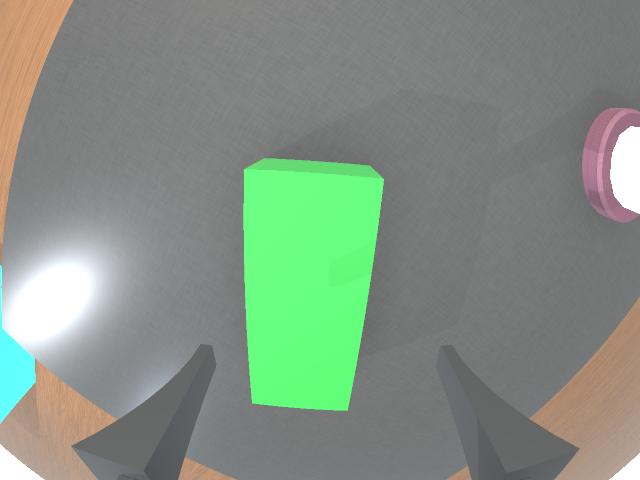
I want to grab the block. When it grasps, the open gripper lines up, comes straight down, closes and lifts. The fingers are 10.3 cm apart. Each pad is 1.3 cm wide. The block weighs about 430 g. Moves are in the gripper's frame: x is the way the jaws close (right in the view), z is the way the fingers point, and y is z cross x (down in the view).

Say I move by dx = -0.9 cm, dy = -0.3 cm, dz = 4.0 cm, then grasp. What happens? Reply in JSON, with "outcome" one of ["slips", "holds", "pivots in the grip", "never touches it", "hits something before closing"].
{"outcome": "holds"}

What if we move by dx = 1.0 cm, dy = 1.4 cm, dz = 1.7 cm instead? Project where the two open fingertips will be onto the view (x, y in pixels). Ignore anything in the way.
[245, 355] and [441, 353]

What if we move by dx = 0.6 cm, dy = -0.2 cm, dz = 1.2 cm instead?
[231, 338] and [442, 337]

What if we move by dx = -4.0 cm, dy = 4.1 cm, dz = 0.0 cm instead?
[163, 402] and [348, 416]

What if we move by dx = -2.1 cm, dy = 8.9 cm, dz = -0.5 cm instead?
[209, 460] and [374, 468]

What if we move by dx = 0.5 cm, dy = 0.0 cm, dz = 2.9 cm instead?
[237, 320] and [430, 320]

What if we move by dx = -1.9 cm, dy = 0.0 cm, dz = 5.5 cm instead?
[211, 295] and [381, 298]

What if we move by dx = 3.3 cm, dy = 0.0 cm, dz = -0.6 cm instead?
[284, 367] and [504, 356]

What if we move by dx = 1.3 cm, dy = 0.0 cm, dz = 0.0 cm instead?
[240, 356] and [462, 353]
